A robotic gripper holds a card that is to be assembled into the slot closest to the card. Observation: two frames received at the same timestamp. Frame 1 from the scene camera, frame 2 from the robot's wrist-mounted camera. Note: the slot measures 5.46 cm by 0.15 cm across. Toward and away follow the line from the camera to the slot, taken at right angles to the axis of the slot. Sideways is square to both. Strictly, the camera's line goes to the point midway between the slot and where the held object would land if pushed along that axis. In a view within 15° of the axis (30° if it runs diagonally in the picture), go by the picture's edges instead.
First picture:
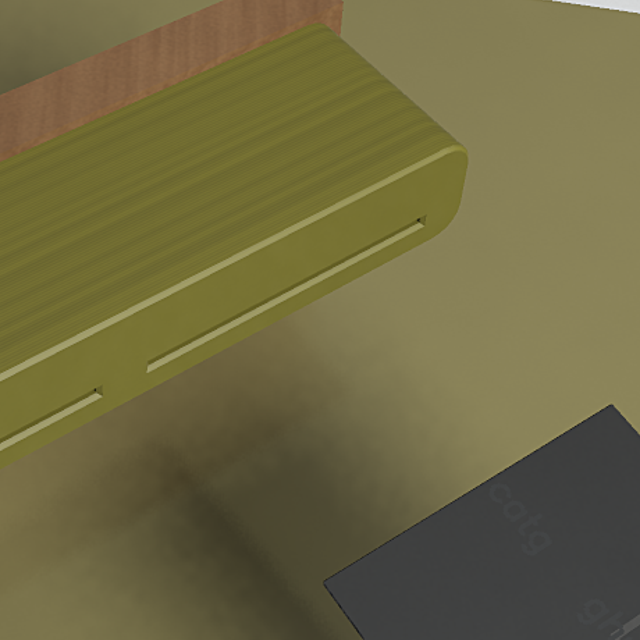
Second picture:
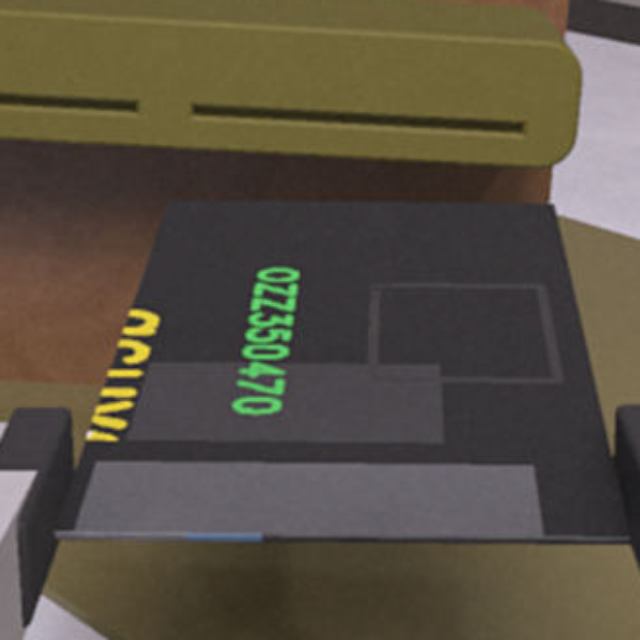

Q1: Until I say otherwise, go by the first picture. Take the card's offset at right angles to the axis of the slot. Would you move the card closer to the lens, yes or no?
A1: Yes
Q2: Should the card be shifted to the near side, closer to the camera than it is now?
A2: Yes
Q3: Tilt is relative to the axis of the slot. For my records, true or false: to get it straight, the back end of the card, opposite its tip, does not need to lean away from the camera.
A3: True
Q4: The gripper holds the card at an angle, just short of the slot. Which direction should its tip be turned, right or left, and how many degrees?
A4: Left, 4.2 degrees
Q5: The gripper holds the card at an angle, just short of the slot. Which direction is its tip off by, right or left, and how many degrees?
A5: Right, 4.2 degrees
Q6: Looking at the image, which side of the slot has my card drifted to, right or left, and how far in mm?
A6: Left, 0.9 mm
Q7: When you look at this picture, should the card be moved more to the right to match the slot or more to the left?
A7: right
